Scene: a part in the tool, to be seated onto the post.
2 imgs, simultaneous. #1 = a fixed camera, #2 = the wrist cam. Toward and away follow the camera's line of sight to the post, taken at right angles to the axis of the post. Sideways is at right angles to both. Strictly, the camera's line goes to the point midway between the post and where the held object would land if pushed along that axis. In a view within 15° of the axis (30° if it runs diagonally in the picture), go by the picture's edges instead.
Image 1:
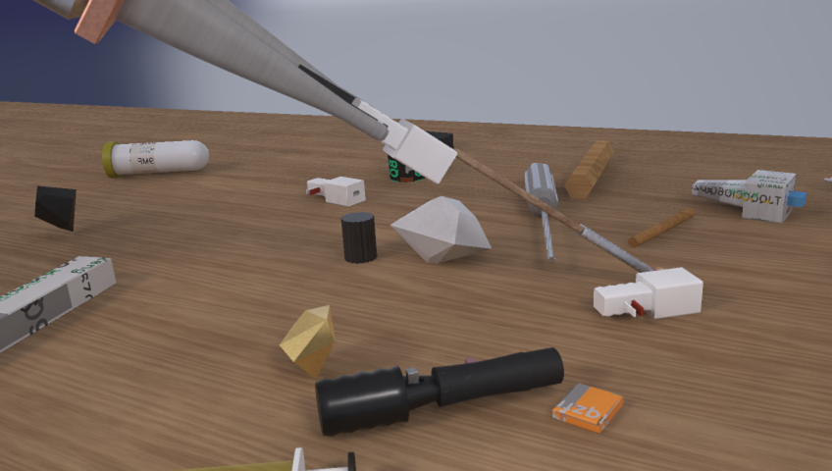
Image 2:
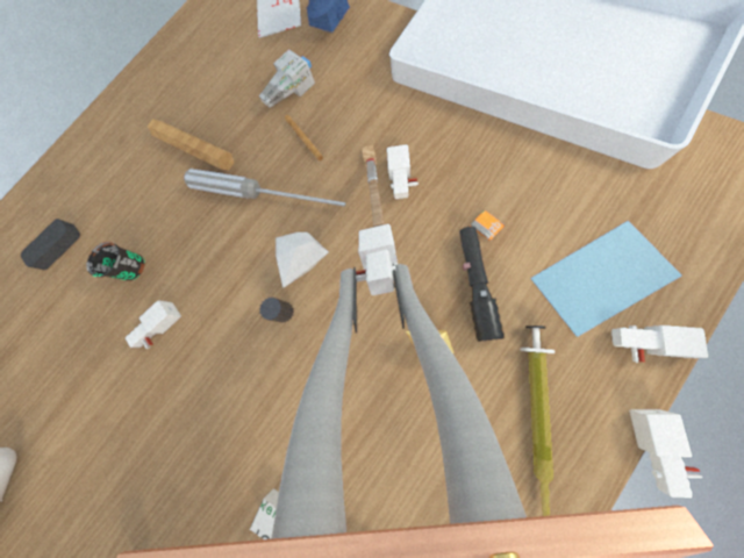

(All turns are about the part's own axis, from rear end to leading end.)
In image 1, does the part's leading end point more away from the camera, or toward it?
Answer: Away
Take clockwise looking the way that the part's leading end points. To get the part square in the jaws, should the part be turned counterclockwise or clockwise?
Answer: Clockwise
